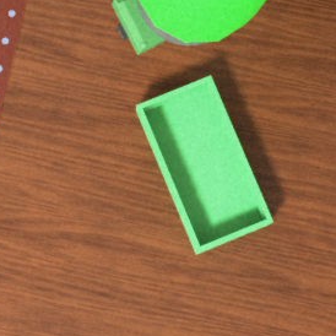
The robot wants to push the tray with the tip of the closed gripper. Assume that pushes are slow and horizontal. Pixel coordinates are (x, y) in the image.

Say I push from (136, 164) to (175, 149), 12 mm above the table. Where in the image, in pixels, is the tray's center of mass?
(203, 166)

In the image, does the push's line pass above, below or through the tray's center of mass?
Above it

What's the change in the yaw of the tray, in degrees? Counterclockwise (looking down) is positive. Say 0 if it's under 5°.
-12
